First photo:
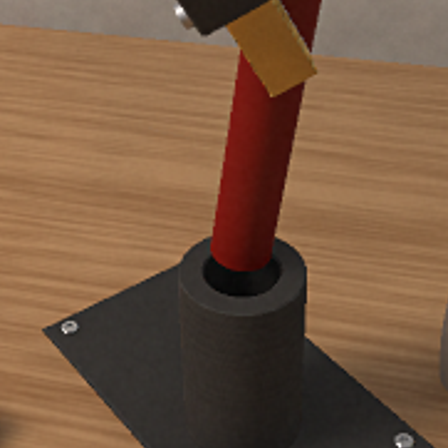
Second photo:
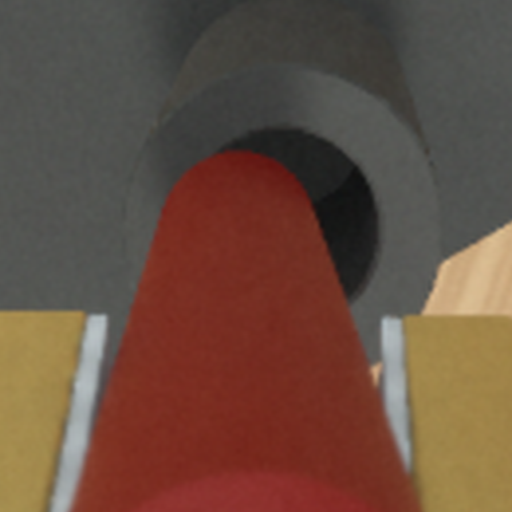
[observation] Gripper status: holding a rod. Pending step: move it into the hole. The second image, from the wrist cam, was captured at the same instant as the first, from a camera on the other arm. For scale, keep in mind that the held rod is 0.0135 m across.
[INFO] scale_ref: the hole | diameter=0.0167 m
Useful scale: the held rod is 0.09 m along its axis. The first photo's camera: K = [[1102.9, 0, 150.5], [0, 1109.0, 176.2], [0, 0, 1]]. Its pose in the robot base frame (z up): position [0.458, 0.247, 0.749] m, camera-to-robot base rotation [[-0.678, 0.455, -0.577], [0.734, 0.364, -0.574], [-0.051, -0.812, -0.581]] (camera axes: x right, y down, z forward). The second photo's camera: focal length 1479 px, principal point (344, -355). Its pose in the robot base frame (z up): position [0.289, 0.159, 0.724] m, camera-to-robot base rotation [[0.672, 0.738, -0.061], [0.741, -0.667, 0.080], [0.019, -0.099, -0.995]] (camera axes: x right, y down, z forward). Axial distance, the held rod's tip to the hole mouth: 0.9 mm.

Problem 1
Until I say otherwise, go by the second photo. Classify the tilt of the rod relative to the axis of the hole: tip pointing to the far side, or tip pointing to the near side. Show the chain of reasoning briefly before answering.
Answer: If it were straight, the rod would be seen about 16° from end-on
It's seen about 9° from end-on
Its rear end leans 16 - 9 = 7° to the near side, so its tip points to the far side
Answer: far side

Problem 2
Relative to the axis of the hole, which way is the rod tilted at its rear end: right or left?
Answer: right
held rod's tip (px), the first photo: (239, 255)
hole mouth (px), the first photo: (242, 270)
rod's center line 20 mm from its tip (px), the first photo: (252, 184)
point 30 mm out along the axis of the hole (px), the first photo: (241, 156)
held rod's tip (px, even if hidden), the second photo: (237, 231)
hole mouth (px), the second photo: (282, 229)
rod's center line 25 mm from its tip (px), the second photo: (238, 288)
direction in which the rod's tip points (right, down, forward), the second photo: [-0.07, 0.22, 0.97]
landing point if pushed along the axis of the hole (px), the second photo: (237, 228)
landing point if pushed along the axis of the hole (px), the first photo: (239, 258)

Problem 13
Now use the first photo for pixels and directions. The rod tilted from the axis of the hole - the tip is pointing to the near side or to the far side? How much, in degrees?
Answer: far side, 2°
